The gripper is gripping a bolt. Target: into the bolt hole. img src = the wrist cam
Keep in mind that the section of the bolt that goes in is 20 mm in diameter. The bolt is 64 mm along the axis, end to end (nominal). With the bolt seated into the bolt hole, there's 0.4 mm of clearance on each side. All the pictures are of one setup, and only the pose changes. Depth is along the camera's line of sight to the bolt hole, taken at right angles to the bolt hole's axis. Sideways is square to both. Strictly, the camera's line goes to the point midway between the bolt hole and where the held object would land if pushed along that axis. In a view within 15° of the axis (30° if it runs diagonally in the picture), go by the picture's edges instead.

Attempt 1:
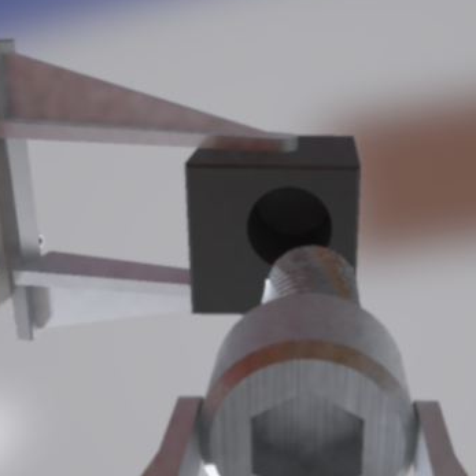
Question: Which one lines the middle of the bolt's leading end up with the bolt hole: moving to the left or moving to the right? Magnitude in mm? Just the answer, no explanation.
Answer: left, 6.0 mm
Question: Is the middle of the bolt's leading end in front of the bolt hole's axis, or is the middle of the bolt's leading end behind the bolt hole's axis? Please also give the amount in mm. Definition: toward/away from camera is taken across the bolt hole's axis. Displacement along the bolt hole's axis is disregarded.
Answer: behind, 5.3 mm
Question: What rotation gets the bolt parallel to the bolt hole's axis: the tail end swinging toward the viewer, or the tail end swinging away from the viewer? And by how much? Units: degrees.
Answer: 0°
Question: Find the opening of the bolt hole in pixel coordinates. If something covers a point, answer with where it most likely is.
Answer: (289, 229)
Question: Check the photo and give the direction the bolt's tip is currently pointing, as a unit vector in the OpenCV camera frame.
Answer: [0.02, -0.38, 0.92]

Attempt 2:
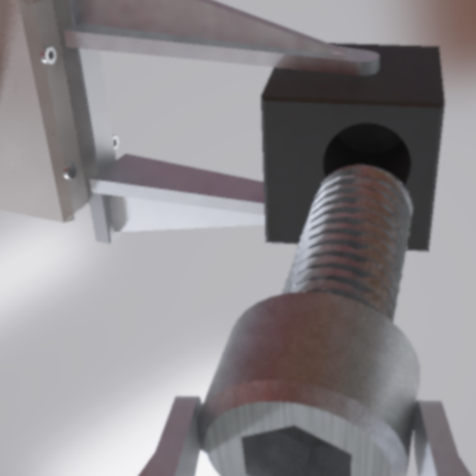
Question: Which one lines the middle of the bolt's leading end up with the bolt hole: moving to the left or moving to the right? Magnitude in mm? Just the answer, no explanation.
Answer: left, 0.4 mm
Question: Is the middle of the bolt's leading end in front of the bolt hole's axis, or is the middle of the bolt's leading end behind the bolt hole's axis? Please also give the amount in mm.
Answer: in front, 5.5 mm
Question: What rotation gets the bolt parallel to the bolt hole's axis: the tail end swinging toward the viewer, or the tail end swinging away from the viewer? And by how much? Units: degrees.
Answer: toward, 9°
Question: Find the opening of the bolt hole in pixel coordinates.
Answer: (366, 165)
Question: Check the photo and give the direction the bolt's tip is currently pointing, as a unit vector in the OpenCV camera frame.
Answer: [0.21, -0.68, 0.70]

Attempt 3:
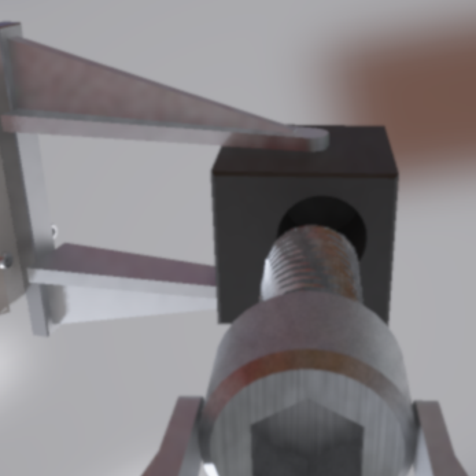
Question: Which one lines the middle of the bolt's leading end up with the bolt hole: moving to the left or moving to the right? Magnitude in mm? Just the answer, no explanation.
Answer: right, 2.2 mm
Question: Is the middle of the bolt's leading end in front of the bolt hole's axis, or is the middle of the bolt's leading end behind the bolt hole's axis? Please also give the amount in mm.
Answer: behind, 0.3 mm
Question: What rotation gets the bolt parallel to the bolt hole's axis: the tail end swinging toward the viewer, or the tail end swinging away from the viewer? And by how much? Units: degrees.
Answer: 0°
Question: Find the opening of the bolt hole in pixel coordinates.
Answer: (321, 239)
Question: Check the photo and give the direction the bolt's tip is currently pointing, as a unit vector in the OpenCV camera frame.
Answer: [0.02, -0.46, 0.89]

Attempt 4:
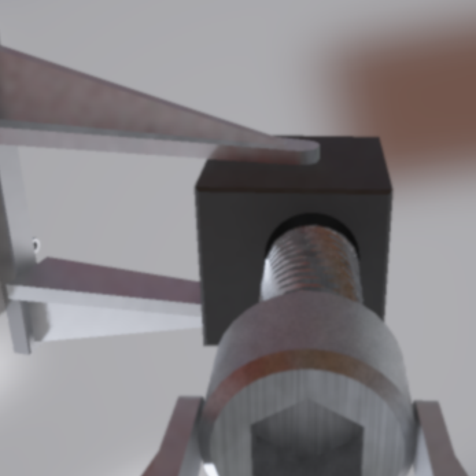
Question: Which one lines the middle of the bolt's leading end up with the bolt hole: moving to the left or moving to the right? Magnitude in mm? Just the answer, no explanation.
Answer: 0.0 mm
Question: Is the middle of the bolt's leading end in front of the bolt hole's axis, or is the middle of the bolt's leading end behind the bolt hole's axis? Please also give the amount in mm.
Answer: 0.0 mm
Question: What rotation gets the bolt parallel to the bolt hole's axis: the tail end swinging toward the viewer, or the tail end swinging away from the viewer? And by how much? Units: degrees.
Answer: 0°
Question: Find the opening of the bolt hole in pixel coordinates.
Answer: (312, 257)
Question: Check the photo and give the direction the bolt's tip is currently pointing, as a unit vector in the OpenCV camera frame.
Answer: [0.02, -0.46, 0.89]

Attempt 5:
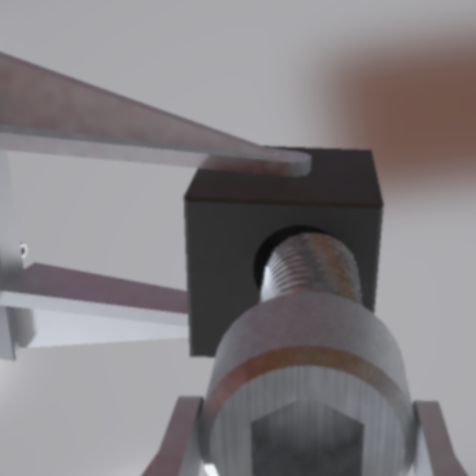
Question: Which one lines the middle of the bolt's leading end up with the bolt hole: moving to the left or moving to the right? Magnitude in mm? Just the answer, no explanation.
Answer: left, 2.3 mm
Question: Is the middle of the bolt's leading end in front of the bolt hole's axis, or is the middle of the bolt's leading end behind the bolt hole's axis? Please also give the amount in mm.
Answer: in front, 0.2 mm
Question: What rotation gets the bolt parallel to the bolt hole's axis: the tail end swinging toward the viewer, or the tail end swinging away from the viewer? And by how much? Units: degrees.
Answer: away, 1°
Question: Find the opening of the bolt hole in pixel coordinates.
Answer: (300, 270)
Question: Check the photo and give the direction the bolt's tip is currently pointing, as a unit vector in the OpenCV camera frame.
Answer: [0.02, -0.43, 0.90]

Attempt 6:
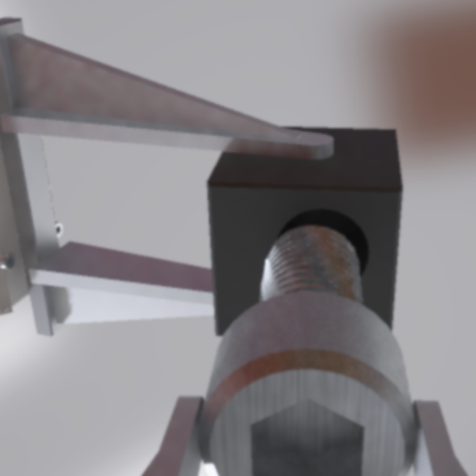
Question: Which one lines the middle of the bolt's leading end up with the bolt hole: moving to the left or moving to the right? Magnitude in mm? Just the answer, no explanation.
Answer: right, 1.8 mm
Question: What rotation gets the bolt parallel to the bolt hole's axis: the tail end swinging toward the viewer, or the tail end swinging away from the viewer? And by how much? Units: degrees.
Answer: away, 2°
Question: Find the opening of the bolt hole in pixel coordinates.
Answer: (321, 253)
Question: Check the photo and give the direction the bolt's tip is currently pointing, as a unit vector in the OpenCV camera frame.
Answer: [0.02, -0.46, 0.89]

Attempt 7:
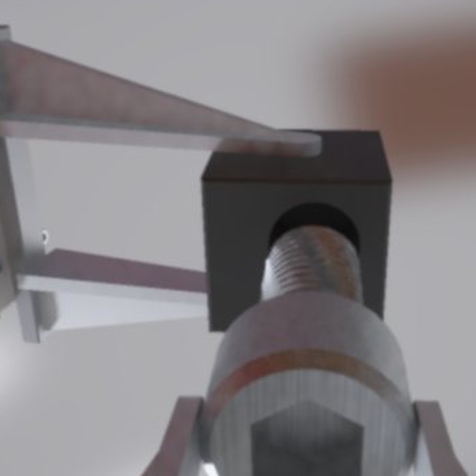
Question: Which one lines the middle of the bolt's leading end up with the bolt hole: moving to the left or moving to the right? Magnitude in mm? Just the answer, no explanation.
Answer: right, 0.3 mm
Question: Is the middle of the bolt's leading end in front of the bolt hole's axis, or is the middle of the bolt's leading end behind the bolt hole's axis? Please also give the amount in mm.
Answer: behind, 0.1 mm
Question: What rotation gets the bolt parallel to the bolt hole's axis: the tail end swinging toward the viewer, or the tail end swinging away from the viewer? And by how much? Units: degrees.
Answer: 0°
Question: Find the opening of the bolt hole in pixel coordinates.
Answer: (314, 246)
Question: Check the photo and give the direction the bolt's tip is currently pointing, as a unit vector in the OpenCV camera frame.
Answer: [0.02, -0.46, 0.89]

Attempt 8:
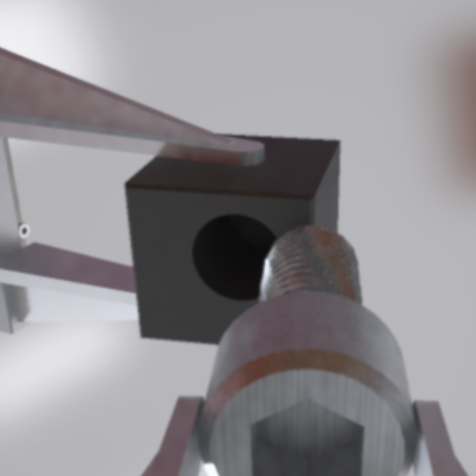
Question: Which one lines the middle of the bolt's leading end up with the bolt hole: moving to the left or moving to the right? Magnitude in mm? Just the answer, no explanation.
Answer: left, 15.1 mm
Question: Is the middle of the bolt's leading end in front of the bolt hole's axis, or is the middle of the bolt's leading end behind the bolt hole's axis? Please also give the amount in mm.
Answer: in front, 7.8 mm
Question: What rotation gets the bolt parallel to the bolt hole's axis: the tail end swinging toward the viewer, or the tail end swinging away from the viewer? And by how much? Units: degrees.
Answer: away, 4°
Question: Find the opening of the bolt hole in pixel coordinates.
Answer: (238, 258)
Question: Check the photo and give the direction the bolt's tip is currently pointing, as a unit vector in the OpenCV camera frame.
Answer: [0.02, -0.46, 0.89]
